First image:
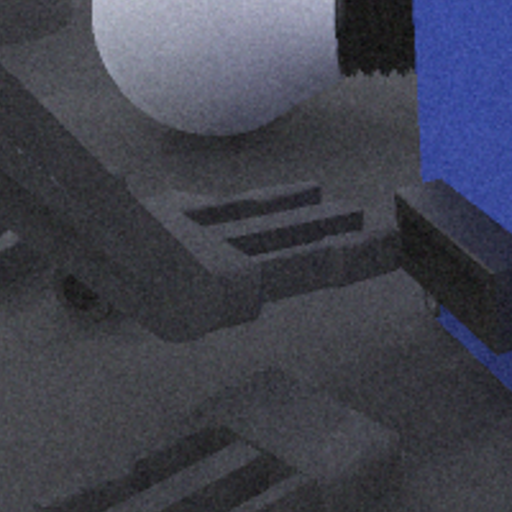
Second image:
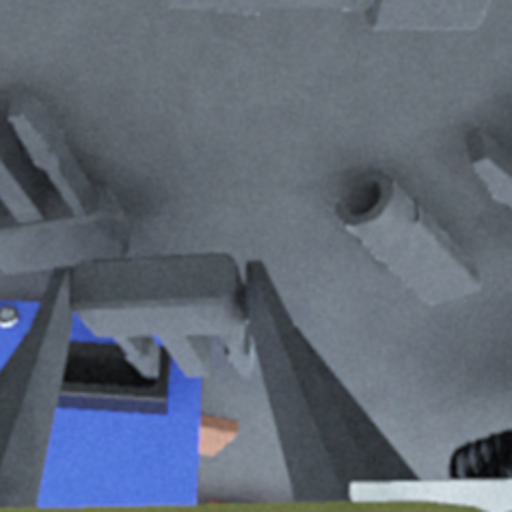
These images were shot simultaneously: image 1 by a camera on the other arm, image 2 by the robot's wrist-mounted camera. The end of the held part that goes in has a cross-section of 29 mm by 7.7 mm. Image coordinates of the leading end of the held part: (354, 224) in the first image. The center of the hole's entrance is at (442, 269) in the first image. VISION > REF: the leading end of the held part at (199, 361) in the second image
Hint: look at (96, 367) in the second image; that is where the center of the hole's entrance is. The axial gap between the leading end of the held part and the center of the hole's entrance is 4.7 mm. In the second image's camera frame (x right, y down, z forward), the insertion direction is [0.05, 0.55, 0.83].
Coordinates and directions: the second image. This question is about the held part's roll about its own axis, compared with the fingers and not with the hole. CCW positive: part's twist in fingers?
-6°
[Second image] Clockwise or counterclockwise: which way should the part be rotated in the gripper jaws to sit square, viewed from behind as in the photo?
Counterclockwise
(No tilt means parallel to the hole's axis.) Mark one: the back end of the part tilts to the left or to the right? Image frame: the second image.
left
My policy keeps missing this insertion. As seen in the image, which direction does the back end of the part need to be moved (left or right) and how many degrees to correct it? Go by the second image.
Right, 14 degrees
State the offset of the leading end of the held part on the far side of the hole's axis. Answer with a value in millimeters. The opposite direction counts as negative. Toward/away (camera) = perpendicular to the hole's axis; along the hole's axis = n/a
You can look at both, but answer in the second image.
-2.5
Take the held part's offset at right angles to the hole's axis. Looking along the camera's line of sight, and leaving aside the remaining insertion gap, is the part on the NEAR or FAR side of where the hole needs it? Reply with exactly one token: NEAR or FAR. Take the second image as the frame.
NEAR
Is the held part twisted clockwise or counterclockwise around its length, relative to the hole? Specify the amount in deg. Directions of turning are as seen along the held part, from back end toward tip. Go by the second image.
1° clockwise
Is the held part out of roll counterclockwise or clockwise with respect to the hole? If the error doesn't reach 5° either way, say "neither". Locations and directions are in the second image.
neither
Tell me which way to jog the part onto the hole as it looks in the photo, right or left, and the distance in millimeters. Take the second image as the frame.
Left, 25.2 millimeters
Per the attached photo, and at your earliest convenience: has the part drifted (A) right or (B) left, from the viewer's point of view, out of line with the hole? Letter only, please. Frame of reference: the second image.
A
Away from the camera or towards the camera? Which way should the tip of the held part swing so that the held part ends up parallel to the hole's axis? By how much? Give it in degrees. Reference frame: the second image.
6° towards
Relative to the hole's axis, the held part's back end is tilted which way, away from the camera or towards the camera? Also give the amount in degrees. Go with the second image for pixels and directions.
6° towards
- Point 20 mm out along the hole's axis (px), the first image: (330, 298)
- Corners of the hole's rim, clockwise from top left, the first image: (401, 211), (484, 282), (485, 332), (404, 258)
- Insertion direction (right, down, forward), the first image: [0.86, -0.28, 0.44]
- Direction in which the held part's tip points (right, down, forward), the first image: [0.70, -0.27, 0.66]
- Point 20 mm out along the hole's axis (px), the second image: (88, 328)
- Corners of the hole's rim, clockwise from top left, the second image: (39, 348), (158, 355), (155, 388), (33, 380)
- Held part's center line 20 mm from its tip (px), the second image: (180, 330)
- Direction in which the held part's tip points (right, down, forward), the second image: [0.30, 0.43, 0.85]
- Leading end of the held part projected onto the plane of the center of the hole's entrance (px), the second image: (199, 370)
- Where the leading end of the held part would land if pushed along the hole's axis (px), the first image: (378, 218)
